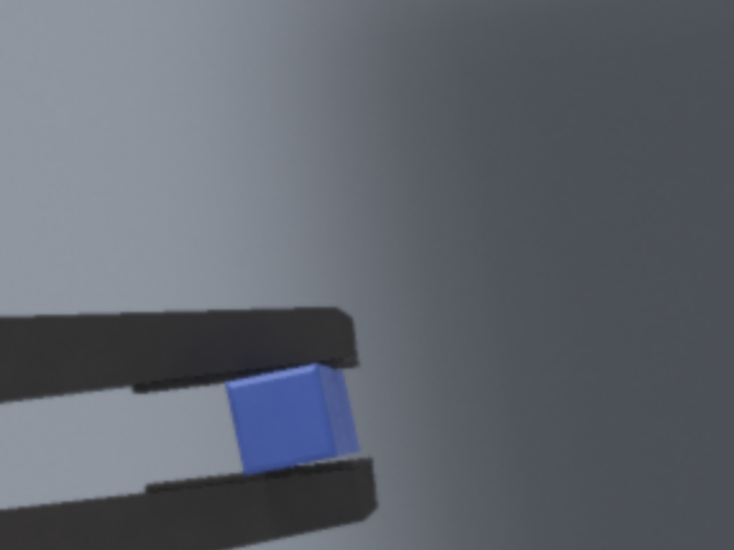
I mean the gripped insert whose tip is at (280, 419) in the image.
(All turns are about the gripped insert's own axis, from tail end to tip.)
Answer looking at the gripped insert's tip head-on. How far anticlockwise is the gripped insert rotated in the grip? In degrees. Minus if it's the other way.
+5
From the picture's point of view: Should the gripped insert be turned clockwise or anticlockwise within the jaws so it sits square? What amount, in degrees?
Clockwise, 5°
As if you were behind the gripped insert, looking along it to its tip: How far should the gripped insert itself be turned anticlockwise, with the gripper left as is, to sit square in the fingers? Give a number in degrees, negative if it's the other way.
+5
